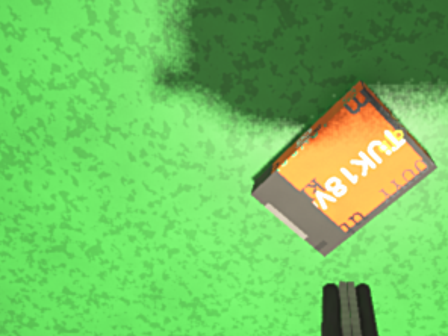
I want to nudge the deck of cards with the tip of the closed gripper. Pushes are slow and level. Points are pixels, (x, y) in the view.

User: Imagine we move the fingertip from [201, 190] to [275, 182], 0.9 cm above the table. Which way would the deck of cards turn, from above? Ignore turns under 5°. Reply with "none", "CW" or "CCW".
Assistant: none

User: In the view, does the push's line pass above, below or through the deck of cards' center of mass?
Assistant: Through it

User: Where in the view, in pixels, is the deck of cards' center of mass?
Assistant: [341, 175]

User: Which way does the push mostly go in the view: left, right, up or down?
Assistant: right
